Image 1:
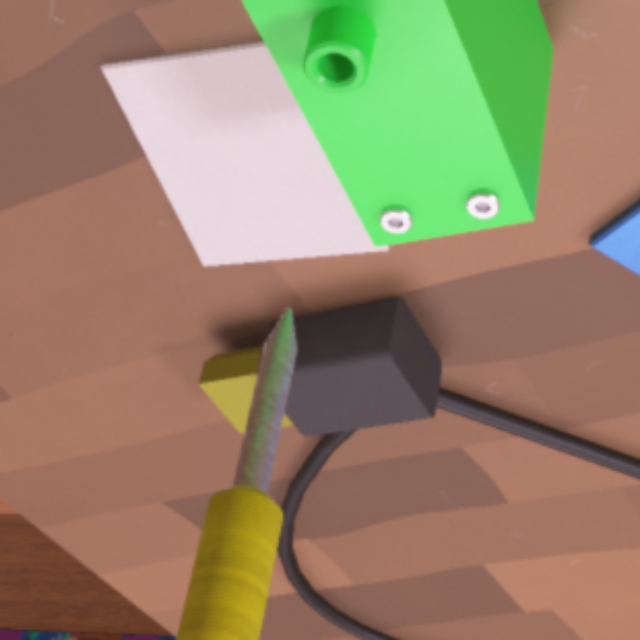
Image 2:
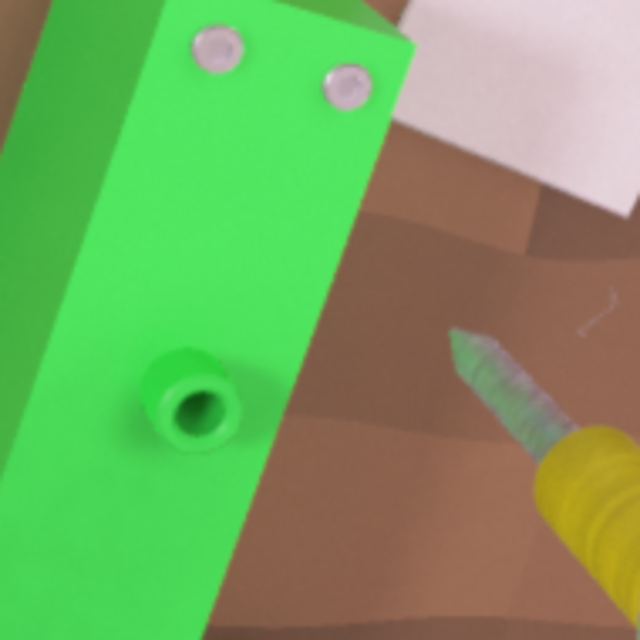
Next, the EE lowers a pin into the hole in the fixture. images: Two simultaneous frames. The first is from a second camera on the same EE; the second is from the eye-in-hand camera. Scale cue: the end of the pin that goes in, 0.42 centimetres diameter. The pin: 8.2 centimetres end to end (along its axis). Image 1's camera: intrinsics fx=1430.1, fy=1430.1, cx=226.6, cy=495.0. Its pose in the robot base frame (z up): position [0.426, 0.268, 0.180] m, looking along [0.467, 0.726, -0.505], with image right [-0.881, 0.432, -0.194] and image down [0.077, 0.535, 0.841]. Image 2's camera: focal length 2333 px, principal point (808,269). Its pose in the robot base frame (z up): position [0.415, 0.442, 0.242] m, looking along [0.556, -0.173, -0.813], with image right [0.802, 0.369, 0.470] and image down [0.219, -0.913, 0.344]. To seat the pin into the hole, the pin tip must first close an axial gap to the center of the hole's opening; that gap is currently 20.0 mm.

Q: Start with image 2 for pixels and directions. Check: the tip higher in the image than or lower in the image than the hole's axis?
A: Higher

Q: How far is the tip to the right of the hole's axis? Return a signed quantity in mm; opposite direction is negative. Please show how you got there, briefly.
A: Tip at (453,331), hole at (201,416)
Gap along the axis ≈ 20.0 mm
Pushed straight in, it lands at (378,252)
Its miss has a component of 192.6 px right
Scale that way ≈ 10.81 px/mm
Offset = 192.6 / 10.81 = 17.8 mm
Final answer: 17.8

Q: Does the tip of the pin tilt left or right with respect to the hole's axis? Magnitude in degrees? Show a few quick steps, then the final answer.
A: Tip at (453,331)
30 mm back along its center line: (586,477)
If it were straight, that would be at (590,476)
The difference has a component of 3.6 px left
At about 12.58 px/mm, that's 3.6 / 12.58 = 0.3 mm
Its tail end leans asin(0.3 / 30) = 1° that way, so its tip points right
Final answer: Right, 1°
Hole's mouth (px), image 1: (334,70)
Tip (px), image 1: (289,309)
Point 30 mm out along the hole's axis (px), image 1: (292,257)
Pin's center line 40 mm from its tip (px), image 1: (229,581)
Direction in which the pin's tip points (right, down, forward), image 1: [0.19, -0.84, 0.51]
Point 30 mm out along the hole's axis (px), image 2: (297,562)
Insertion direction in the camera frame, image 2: [-0.47, -0.34, 0.81]
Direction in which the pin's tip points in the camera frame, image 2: [-0.46, -0.35, 0.82]
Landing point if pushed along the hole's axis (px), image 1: (314,194)

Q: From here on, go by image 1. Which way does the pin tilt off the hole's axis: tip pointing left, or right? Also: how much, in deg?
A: 0°
